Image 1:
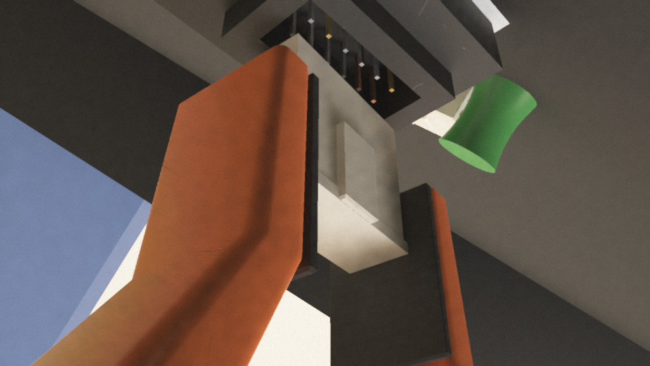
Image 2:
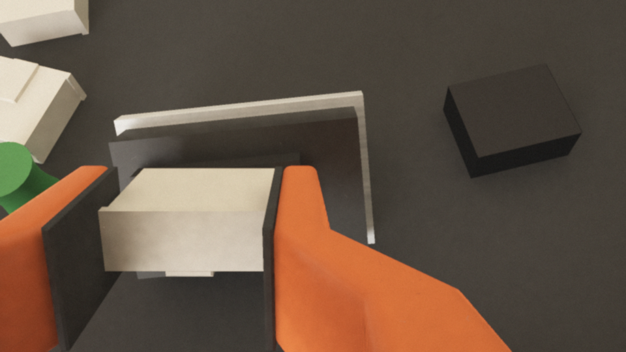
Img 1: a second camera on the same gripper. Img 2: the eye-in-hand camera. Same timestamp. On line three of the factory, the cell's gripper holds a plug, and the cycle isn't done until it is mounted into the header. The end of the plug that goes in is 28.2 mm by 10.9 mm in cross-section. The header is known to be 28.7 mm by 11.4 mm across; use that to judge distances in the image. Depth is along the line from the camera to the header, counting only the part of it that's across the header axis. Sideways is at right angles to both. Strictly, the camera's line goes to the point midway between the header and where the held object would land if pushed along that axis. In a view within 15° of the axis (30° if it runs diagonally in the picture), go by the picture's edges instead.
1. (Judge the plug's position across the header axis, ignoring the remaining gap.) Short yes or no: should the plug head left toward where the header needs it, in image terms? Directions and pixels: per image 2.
No
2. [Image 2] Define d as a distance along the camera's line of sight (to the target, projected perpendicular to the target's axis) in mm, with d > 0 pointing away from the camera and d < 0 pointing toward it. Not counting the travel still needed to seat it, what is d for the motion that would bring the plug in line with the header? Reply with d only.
4.2
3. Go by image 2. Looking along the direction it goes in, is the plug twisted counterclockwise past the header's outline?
No.
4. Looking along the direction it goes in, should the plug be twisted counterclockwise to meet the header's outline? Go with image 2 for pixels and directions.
Yes.
